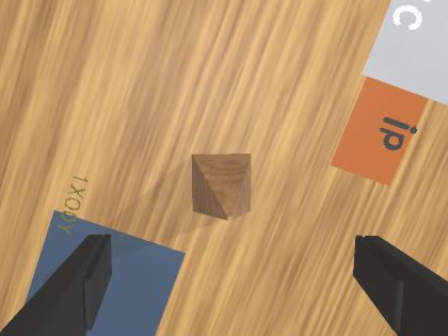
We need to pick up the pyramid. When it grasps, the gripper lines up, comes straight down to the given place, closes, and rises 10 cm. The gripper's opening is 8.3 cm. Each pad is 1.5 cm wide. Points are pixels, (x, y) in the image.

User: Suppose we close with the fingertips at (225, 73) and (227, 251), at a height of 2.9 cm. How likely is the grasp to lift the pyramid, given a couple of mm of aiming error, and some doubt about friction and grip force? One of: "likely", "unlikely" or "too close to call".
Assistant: likely
